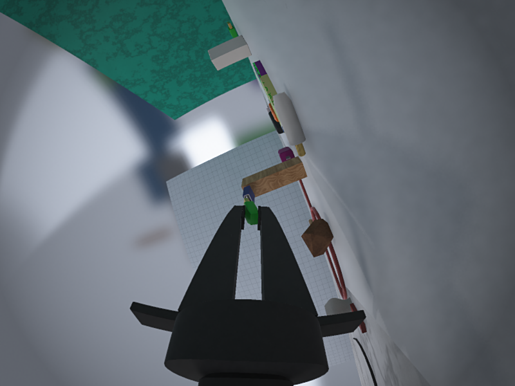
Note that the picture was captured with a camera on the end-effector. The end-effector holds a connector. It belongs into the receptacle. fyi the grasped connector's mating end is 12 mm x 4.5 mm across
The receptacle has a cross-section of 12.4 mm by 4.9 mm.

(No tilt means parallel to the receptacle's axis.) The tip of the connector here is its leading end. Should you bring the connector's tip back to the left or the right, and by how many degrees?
The right, 16°
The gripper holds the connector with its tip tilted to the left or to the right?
The tip is tilted to the left.
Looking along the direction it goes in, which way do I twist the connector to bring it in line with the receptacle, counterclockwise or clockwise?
Twist it 27° counterclockwise.
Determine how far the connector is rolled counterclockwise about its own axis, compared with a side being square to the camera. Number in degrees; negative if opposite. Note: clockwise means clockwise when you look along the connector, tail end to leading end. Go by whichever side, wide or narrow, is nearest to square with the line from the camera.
-25
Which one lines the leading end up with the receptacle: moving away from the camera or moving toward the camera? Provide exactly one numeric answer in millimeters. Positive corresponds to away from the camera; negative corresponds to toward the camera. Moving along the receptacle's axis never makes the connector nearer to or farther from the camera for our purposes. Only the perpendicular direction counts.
1.6
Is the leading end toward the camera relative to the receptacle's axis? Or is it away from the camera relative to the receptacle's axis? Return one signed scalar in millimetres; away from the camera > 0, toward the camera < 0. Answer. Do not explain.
-1.6
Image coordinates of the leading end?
[245, 203]
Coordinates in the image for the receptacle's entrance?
[248, 200]
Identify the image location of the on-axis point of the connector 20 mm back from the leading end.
[250, 212]
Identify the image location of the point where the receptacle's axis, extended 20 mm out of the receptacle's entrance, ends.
[247, 209]
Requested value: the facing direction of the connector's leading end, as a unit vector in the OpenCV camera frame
[-0.29, -0.41, 0.87]
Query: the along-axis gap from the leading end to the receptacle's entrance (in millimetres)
10.4
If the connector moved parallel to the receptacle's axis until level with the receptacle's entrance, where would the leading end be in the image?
[246, 198]
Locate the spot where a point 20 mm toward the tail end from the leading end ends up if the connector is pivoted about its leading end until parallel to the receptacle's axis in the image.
[244, 212]
